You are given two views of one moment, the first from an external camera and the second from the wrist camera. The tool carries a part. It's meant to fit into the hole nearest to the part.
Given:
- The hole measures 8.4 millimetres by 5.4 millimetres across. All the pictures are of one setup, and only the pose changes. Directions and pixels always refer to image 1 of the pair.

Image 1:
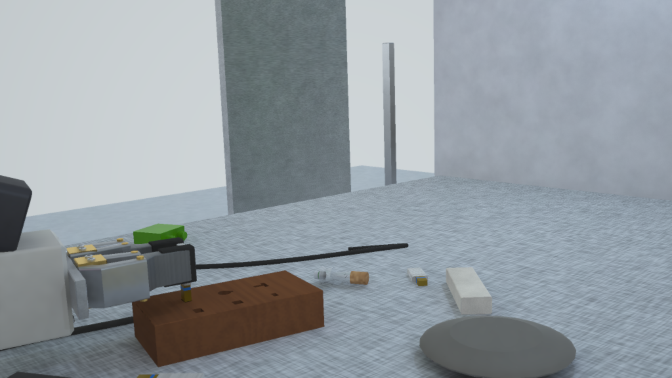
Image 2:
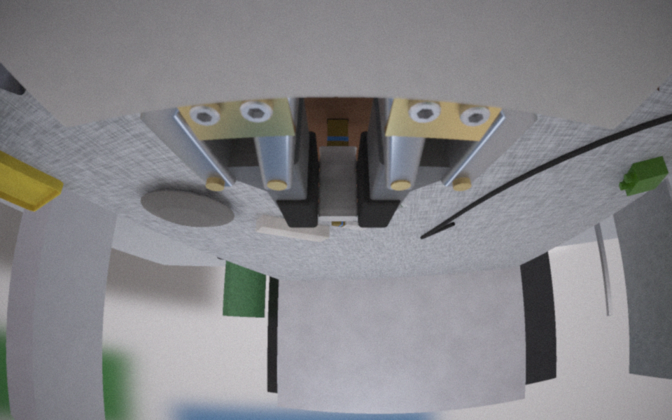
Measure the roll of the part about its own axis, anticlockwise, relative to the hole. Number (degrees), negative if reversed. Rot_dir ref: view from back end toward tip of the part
0.0
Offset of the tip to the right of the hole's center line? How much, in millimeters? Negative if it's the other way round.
0
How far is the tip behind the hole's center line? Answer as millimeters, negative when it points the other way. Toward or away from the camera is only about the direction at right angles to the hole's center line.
0
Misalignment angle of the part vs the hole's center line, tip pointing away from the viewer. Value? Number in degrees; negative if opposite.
0.0
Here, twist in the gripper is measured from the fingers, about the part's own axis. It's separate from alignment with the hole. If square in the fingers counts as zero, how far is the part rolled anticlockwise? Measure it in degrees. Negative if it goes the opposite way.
0.0
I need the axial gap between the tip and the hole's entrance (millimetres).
0 mm

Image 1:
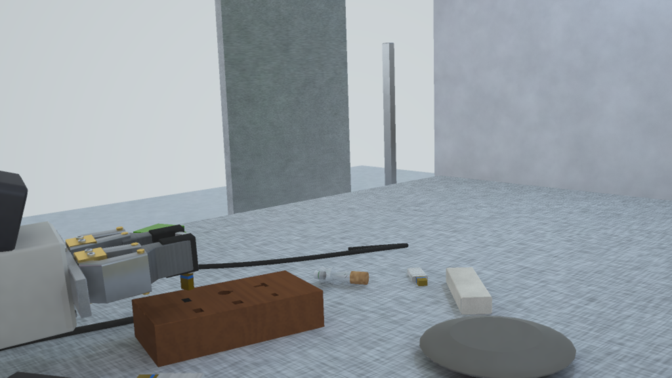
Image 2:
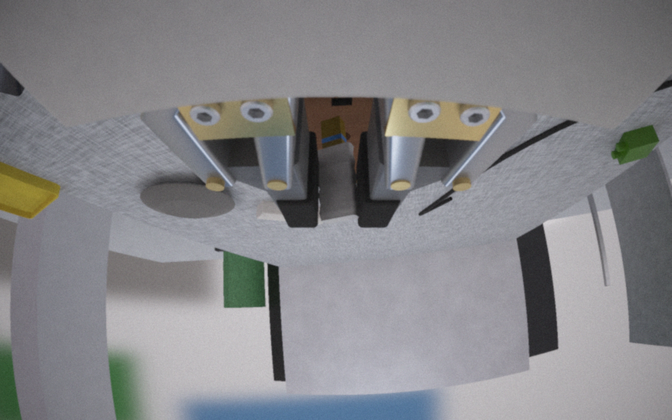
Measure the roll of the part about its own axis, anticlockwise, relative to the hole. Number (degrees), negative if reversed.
24.7
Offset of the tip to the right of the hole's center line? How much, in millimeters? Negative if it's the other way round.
1
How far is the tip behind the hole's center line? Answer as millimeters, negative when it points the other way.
-4
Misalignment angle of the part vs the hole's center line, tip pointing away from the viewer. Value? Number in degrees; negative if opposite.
0.0
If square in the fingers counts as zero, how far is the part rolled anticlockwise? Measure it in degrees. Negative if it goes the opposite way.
24.6
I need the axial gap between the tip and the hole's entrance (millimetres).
9 mm

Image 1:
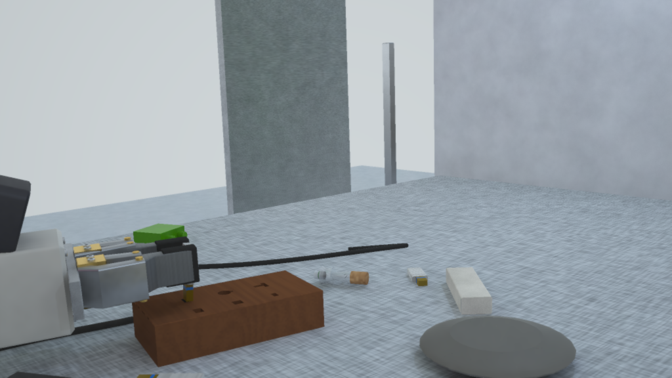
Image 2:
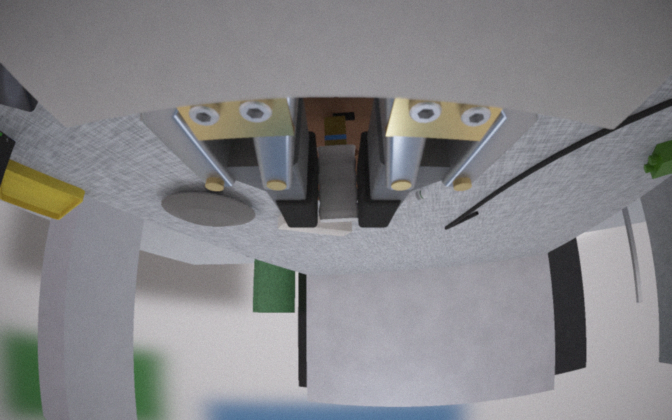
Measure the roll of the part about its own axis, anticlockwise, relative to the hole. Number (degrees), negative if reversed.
-1.9
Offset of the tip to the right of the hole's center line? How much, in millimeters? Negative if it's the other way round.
1
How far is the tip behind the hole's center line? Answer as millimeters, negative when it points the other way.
-3
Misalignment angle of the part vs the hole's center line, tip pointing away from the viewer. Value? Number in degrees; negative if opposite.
-2.5
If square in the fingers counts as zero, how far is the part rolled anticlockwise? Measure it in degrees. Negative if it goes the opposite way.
3.7
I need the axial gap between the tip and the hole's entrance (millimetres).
1 mm
